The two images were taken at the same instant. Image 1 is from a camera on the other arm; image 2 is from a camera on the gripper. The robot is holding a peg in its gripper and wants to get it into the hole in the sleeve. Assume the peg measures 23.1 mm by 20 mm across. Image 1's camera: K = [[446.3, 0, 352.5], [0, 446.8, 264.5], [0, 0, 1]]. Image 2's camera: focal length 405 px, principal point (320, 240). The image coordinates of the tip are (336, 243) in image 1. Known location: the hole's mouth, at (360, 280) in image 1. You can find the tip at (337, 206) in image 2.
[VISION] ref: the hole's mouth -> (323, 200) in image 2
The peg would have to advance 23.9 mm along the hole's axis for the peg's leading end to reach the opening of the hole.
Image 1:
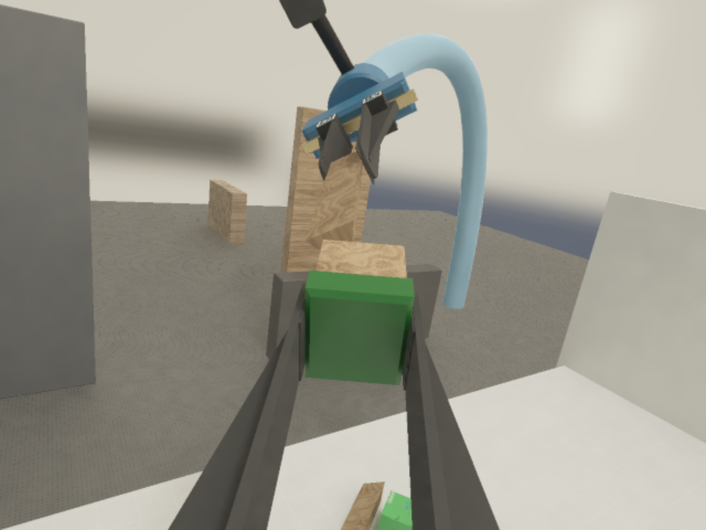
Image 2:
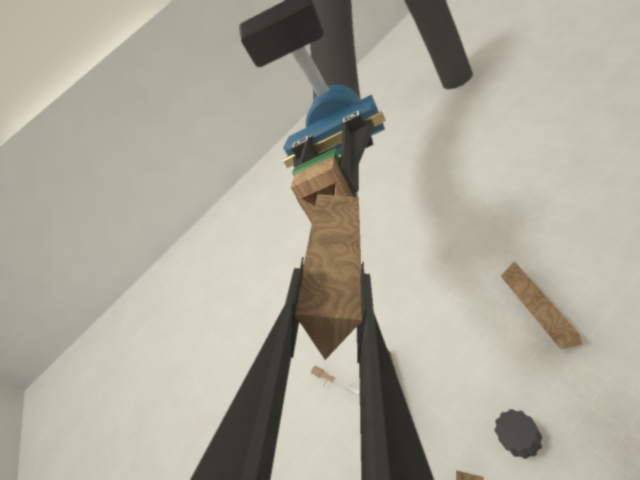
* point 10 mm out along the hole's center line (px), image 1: (361, 267)
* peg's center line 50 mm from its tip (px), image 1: (345, 197)
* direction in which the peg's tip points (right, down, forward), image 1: [-0.06, 0.51, -0.86]
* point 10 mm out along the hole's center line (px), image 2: (322, 207)
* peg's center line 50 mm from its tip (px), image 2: (333, 252)
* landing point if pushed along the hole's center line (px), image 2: (338, 190)
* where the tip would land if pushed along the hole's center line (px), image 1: (330, 273)
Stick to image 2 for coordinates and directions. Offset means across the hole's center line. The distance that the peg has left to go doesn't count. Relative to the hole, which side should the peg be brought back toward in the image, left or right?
Left
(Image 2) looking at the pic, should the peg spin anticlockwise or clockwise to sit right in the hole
anticlockwise
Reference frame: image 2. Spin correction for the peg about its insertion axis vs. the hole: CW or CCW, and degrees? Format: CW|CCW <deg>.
CCW 30
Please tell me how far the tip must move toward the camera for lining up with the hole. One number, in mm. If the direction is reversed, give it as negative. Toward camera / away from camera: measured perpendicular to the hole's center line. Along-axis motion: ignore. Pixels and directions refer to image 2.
-7.9
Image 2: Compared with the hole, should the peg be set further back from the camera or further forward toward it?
Further back
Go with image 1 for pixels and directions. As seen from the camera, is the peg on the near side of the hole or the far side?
near
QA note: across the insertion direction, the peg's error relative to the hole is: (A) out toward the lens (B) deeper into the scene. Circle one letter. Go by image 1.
A
